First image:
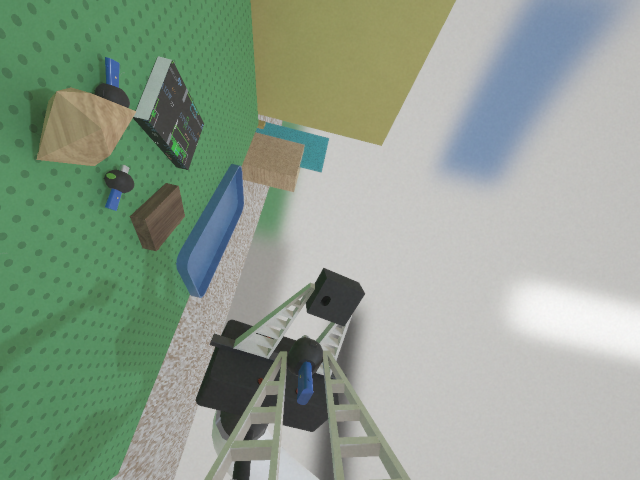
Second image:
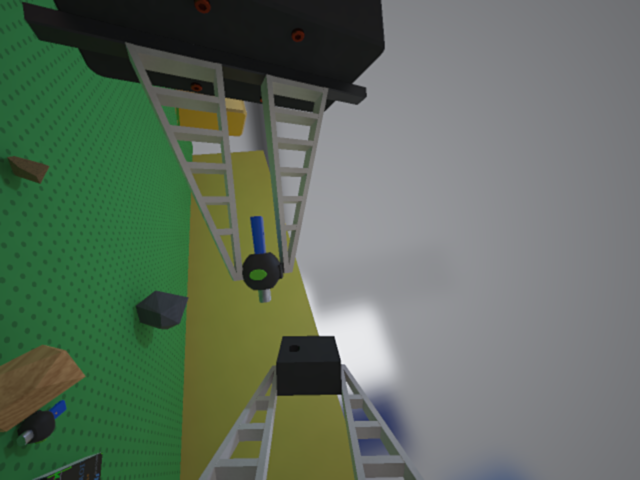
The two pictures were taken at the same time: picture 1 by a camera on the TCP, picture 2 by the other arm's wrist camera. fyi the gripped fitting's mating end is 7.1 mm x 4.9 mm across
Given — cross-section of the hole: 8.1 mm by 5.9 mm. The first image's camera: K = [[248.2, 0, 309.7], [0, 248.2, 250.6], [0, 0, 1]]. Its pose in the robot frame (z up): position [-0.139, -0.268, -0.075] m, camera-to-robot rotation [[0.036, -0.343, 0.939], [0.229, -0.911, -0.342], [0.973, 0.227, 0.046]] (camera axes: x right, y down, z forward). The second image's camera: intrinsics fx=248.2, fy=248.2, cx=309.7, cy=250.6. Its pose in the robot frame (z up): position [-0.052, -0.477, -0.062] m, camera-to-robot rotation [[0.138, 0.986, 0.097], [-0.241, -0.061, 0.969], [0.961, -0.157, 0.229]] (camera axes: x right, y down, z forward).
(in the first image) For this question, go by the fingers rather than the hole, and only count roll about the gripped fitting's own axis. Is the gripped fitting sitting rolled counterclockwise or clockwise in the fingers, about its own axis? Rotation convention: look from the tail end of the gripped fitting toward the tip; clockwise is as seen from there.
clockwise
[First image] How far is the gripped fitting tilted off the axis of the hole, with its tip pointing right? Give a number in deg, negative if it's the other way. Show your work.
Tip at [304, 339]
30 mm back along its center line: [304, 382]
If it were straight, that would be at [309, 384]
The difference has a component of 3.4 px left
At about 2.16 px/mm, that's 3.4 / 2.16 = 1.6 mm
Its tail end leans asin(1.6 / 30) = 3° that way, so its tip points right
So: 3
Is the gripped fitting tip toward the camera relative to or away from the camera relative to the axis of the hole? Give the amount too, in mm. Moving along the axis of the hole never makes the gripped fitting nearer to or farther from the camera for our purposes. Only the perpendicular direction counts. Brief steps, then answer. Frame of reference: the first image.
The first image: tip at [304, 339], hole at [325, 301]
The second image: tip at [265, 300], hole at [294, 348]
Let g be the gap along the axis, d the offset away from the first image's camera, and s the offset to the right in the first image
s ≈ -17.4 mm
In the first image it looks 18.2 mm out along the axis: 0.56 g + 0.82 d + 0.07 s = 18.2
In the second image it looks 20.6 mm out along the axis: 0.91 g - 0.36 d + 0.23 s = 20.6
Solving: g = 28.7 mm, d = 4.1 mm
So: away, 4.1 mm
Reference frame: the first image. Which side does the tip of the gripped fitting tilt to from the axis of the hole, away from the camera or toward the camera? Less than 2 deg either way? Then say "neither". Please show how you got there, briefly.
Tip at [304, 339]
30 mm back along its center line: [304, 382]
If it were straight, that would be at [309, 384]
The difference has a component of 3.3 px toward the camera
At about 1.56 px/mm, that's 3.3 / 1.56 = 2.1 mm
Its tail end leans asin(2.1 / 30) = 4° that way, so its tip points away from the camera
So: away
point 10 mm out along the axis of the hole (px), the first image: [328, 309]
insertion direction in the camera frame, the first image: [-0.09, -0.37, 0.92]
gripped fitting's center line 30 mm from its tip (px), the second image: [258, 234]
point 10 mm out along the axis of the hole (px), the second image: [293, 329]
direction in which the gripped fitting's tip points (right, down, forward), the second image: [0.10, 0.99, 0.04]
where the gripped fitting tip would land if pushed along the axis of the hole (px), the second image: [266, 362]
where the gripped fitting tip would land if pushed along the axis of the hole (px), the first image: [301, 310]
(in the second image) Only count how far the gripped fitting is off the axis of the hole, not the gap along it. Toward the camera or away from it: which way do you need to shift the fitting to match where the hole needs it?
Away
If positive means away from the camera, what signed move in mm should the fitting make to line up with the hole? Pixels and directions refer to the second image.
+11.9 mm
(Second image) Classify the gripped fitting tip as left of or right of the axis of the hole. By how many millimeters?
left, 13.3 mm
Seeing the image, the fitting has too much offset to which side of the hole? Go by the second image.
The left
